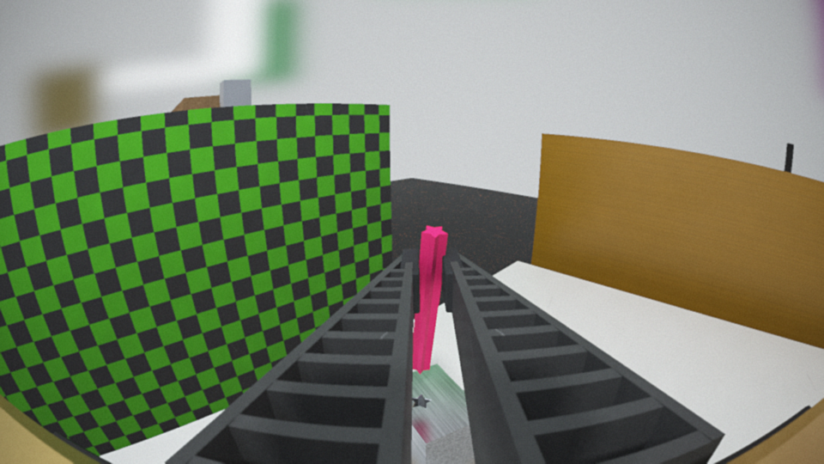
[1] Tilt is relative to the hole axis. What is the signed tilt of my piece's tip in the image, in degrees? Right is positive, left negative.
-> -4°
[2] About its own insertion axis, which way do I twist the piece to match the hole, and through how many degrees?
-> Counterclockwise, through 28 degrees.
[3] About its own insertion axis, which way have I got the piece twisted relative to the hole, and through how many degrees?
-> Clockwise, through 28 degrees.
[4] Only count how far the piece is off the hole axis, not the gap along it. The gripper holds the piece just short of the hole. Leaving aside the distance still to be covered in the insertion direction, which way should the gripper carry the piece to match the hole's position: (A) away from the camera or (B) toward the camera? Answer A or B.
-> B
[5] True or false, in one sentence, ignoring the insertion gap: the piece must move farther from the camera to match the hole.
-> False, it must not move farther from the camera.
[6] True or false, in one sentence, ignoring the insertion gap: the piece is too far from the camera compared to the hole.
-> True, it is too far from the camera.
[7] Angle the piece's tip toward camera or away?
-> toward
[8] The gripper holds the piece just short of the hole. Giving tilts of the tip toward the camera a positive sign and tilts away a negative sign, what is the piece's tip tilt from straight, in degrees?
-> -11°
